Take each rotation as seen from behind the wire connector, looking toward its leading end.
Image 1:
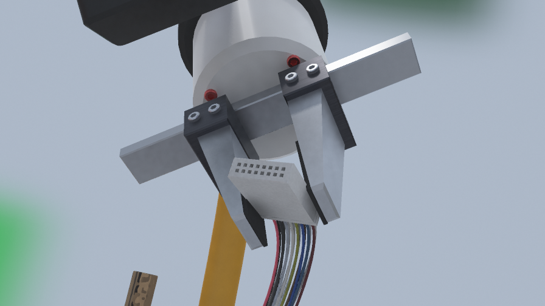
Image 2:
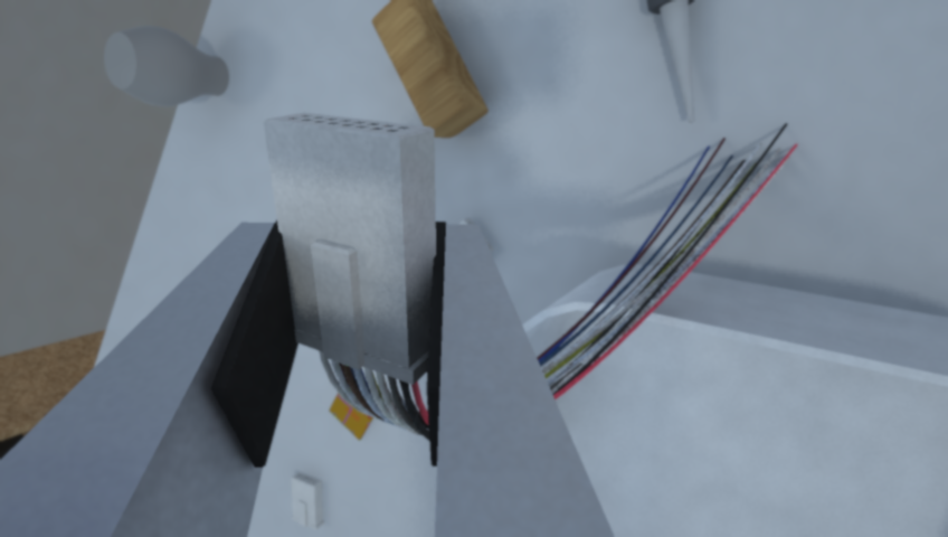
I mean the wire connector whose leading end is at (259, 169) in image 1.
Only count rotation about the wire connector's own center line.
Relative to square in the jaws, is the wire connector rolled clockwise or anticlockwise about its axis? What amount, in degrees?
anticlockwise, 30°
